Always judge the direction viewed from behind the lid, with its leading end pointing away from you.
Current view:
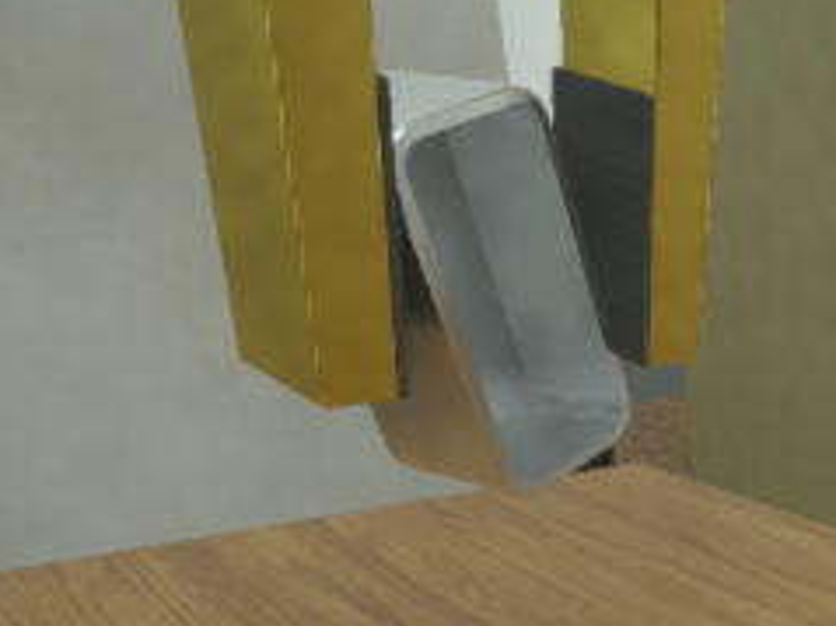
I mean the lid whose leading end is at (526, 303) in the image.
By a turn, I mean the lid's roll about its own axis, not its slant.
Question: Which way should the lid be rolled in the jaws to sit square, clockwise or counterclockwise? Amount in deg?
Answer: 17° counterclockwise
